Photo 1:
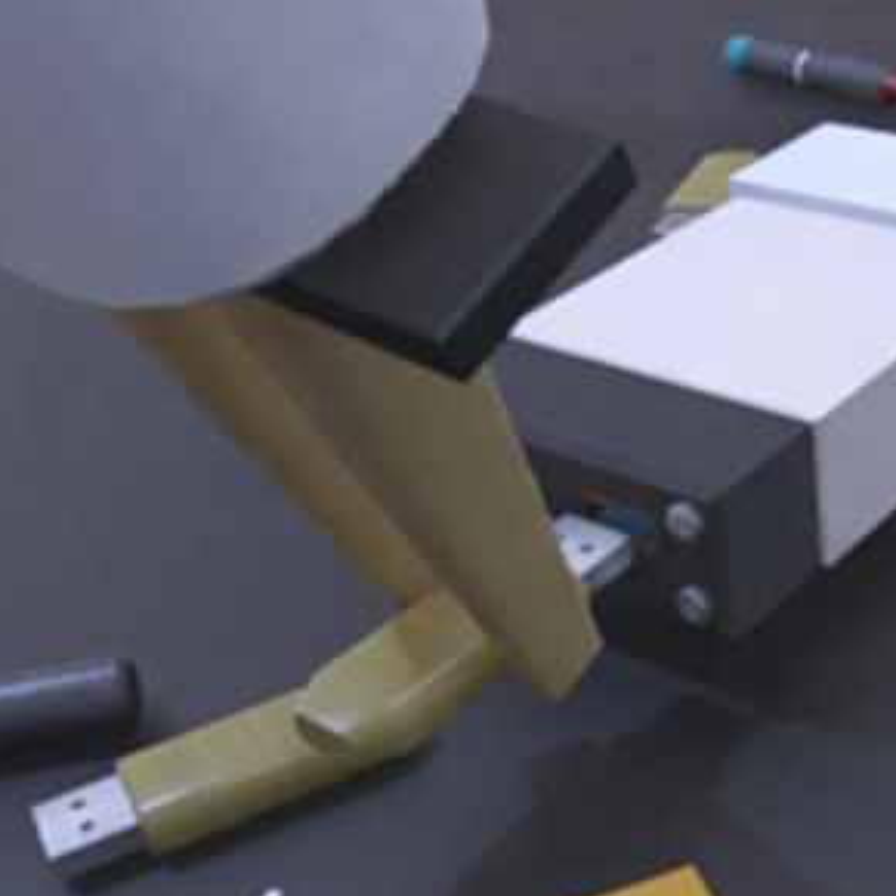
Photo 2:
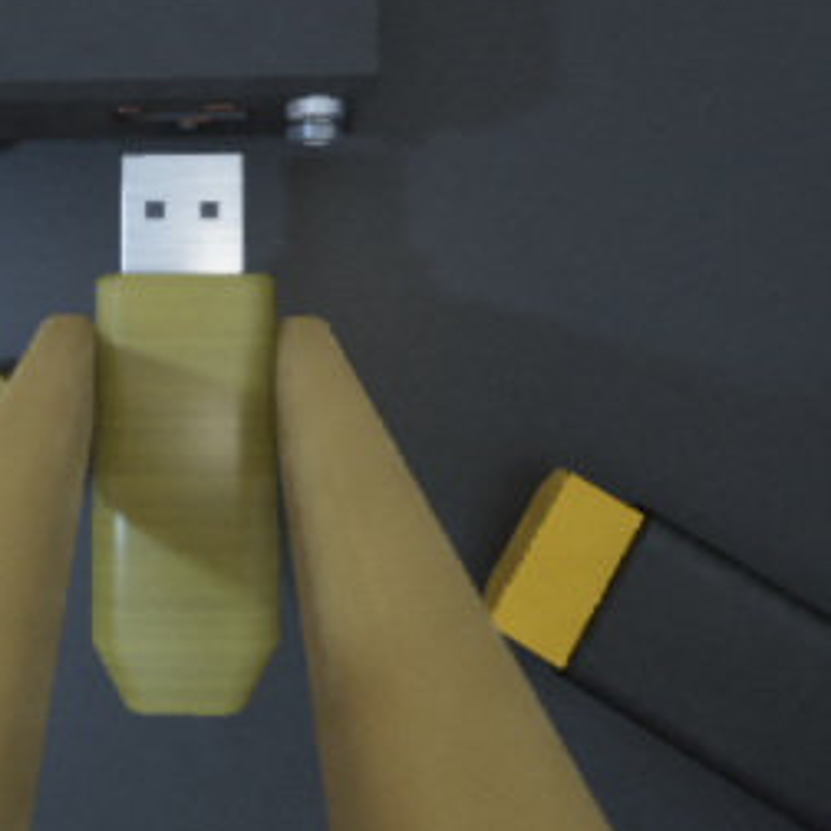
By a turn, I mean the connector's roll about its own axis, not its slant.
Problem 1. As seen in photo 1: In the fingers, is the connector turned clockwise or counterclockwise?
Counterclockwise
